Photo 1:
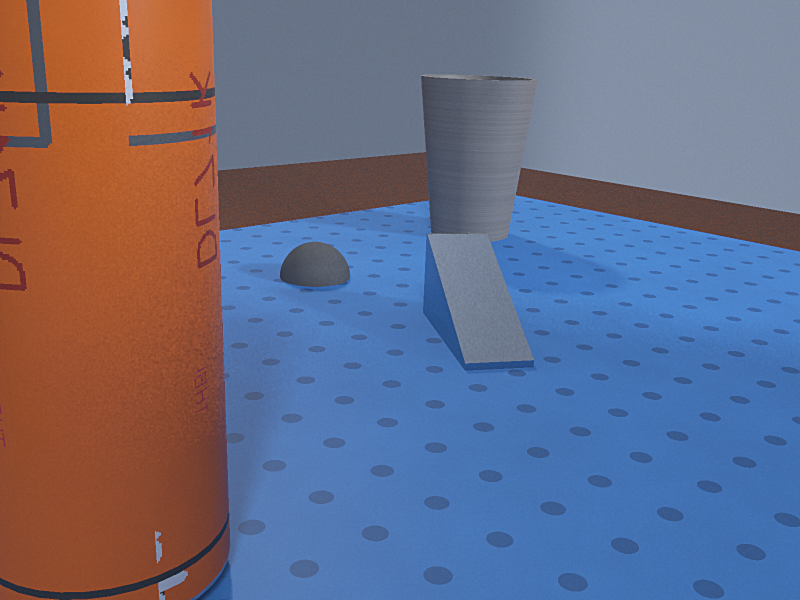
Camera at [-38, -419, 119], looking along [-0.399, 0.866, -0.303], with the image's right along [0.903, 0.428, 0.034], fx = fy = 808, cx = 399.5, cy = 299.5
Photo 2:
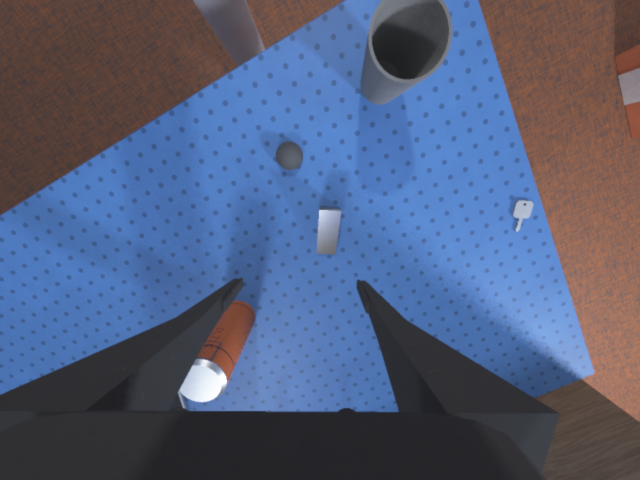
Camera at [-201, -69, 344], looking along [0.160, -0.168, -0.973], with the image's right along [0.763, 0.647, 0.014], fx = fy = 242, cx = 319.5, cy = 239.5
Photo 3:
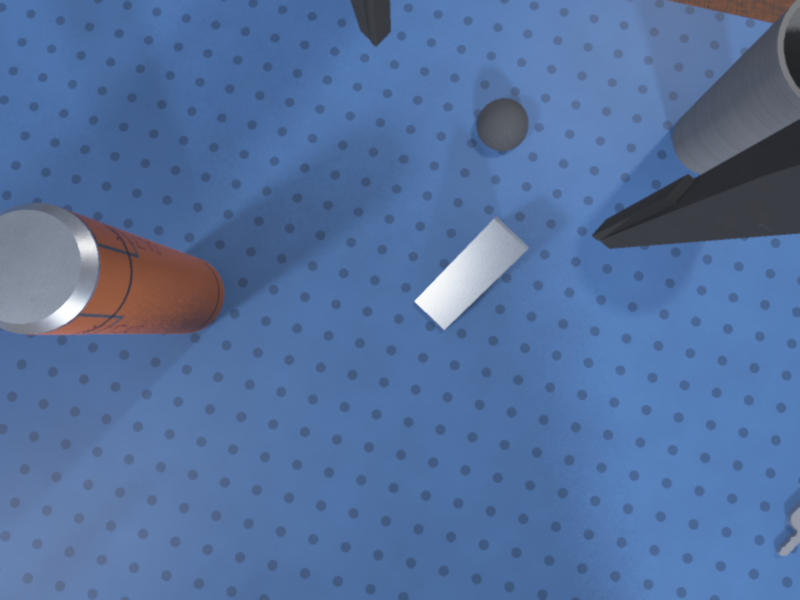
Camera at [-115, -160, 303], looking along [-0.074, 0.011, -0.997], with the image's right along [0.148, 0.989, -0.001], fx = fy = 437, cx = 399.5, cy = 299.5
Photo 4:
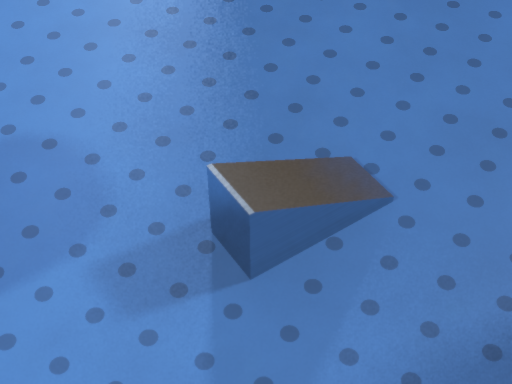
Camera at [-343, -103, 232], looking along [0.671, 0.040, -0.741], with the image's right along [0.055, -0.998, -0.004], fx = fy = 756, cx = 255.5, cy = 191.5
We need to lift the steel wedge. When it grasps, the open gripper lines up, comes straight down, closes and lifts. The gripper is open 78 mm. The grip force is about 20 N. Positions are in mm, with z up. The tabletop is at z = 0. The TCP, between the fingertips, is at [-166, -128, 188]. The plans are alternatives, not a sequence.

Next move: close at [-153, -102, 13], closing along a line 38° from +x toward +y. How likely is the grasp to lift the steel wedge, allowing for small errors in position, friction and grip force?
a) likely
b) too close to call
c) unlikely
a

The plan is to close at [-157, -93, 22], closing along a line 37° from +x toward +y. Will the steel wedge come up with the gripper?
Yes

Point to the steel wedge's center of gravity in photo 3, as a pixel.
[477, 266]

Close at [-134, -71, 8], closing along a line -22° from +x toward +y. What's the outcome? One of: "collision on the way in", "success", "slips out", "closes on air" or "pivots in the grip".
closes on air

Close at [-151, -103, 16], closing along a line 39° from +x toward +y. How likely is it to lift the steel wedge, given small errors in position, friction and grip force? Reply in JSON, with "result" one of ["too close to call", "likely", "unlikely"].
{"result": "likely"}

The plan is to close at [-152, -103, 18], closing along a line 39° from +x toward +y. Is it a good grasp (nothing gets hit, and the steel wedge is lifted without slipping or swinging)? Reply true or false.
true

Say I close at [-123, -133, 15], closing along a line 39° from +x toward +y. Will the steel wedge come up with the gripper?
No.

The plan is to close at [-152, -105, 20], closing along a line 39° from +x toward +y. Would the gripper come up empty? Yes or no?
No

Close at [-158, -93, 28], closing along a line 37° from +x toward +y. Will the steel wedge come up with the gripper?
Yes
